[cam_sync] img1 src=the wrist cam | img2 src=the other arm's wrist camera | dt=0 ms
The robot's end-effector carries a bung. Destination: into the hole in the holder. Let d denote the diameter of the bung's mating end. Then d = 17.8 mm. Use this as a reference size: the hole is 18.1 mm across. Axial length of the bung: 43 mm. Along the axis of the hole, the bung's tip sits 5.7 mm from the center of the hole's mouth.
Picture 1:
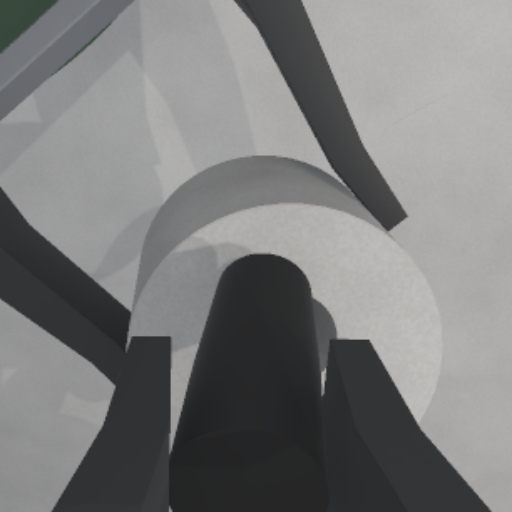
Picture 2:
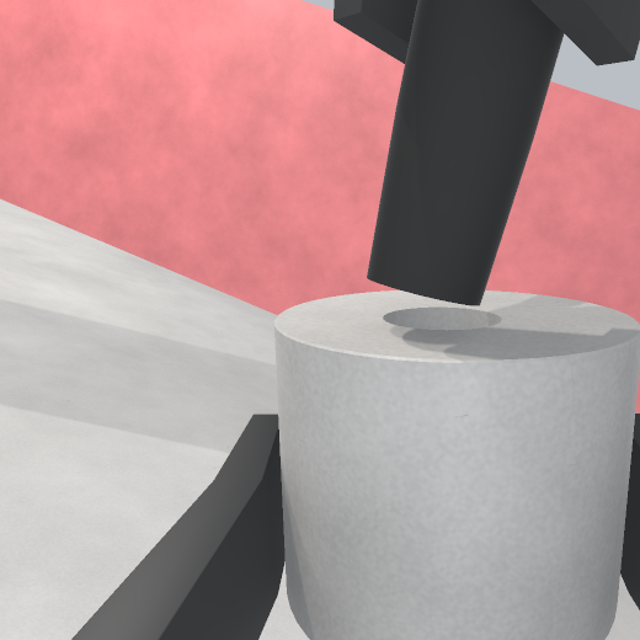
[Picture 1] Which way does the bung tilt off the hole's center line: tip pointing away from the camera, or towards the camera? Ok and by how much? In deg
8 degrees towards
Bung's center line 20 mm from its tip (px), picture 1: (256, 369)
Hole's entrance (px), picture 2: (442, 317)
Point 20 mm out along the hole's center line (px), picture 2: (444, 182)
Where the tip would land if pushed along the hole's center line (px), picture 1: (260, 282)
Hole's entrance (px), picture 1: (284, 340)
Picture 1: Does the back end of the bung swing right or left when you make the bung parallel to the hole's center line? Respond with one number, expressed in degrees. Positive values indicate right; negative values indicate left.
11
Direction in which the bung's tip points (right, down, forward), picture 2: [-0.23, 0.96, 0.15]
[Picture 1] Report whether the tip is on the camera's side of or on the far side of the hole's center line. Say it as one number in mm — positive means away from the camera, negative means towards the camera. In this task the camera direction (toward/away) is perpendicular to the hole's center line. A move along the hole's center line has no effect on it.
-11.4
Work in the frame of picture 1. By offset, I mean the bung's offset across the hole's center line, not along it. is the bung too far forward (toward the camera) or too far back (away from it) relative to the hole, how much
too far forward, 11.4 mm
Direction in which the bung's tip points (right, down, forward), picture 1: [0.14, -0.43, 0.89]
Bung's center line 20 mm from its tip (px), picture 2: (460, 138)
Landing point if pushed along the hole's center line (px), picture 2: (423, 333)
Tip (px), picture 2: (423, 291)
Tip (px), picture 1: (263, 294)
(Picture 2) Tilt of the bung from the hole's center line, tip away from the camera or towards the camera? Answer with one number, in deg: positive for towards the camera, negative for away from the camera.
4
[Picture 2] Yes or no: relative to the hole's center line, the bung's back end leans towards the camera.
No
